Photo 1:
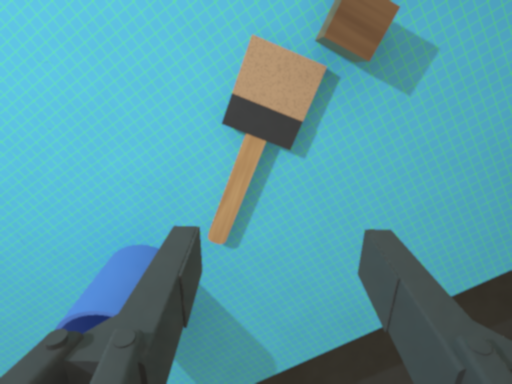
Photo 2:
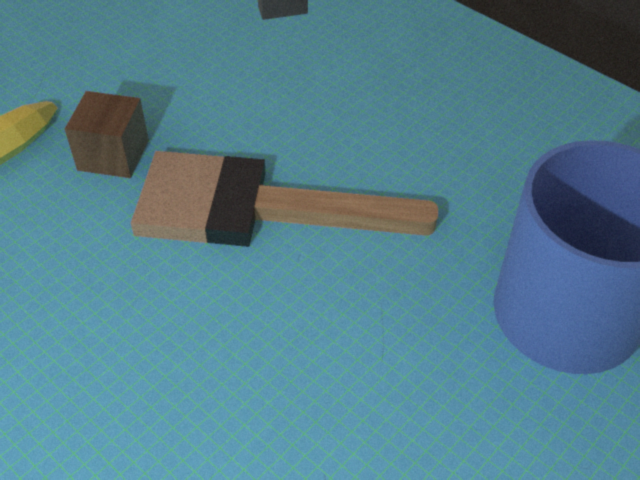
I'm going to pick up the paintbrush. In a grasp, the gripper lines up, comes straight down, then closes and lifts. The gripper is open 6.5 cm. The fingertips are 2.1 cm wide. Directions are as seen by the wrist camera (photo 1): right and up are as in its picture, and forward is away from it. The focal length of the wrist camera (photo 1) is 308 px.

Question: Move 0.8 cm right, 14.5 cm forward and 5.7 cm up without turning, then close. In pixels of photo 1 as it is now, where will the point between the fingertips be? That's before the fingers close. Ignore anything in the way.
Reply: (276, 154)

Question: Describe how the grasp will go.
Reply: A finger hits the paintbrush on the way in.

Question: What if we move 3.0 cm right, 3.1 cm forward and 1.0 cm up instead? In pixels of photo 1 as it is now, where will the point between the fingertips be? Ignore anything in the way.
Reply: (334, 219)

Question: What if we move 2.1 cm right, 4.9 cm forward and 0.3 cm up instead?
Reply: (311, 228)

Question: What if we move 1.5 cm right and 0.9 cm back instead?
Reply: (321, 255)
